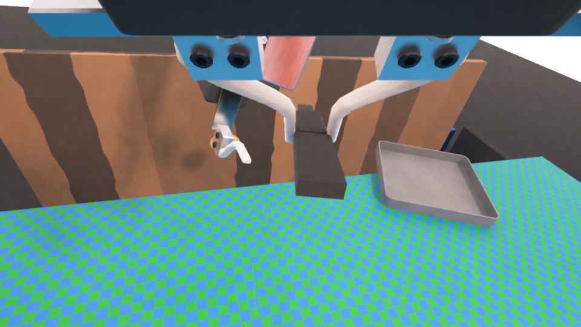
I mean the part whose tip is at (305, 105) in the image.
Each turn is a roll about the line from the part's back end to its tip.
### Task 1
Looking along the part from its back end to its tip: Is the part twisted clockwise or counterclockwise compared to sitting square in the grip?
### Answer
Clockwise
